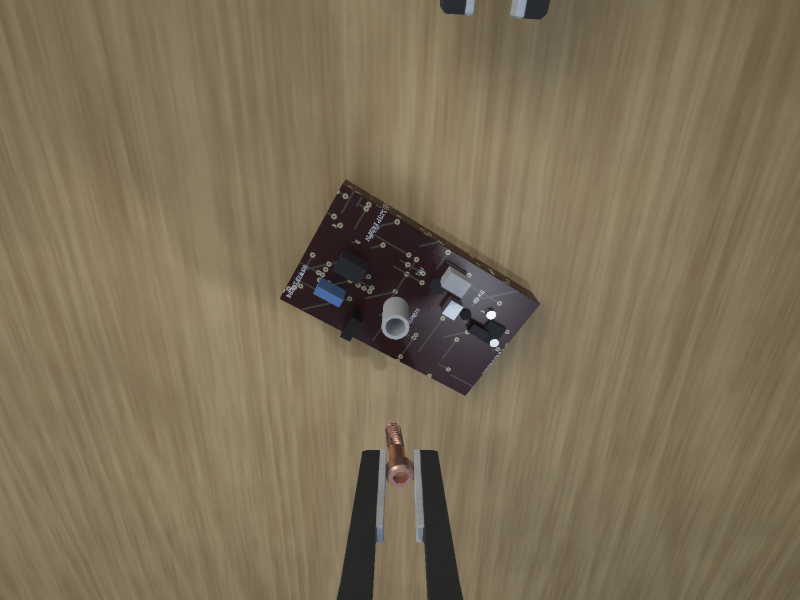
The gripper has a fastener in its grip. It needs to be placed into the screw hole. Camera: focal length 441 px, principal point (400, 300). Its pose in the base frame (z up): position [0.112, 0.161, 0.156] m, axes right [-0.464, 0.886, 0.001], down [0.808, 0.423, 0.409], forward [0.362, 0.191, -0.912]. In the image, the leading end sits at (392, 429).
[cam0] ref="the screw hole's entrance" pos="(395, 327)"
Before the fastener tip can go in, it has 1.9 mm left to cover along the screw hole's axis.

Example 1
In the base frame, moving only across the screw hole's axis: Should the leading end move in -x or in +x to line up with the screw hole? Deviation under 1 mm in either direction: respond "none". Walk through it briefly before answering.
Move right ≈ 0.3 mm, along [-0.45, 0.90, 0.00]
Move away from the camera ≈ -41.1 mm, along [0.90, 0.45, 0.00]
x: 0.3 × -0.45 + -41.1 × 0.9 = -37.1 mm
So: -x
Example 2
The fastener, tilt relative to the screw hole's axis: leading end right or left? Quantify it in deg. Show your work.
Leading end at (392, 429)
20 mm back along its center line: (399, 468)
If it were straight, that would be at (391, 470)
The difference has a component of 7.5 px right
At about 3.08 px/mm, that's 7.5 / 3.08 = 2.4 mm
Its back end leans asin(2.4 / 20) = 7° that way, so its leading end points left
So: Left, 7°
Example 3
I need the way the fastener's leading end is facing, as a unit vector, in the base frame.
[0.09, -0.09, -0.99]
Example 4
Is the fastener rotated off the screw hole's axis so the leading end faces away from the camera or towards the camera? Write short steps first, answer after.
If it were straight, the fastener would be seen about 40° from end-on
It's seen about 39° from end-on
Its back end leans 40 - 39 = 1° towards the camera, so its leading end points away from the camera
So: Away
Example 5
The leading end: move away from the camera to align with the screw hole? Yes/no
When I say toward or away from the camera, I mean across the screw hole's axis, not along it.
No
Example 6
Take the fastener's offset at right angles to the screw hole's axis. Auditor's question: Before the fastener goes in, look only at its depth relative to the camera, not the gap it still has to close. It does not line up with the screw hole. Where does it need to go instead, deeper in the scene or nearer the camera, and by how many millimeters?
Nearer the camera, 41.1 mm
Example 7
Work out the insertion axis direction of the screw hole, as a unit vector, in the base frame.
[0.00, 0.00, -1.00]
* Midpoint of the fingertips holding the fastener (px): (400, 456)
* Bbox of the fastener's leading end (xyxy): [384, 422, 400, 435]
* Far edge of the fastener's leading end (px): (392, 435)
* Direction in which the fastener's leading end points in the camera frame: [-0.12, -0.37, 0.92]
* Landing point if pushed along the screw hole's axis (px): (392, 425)
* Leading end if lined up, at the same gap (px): (395, 329)
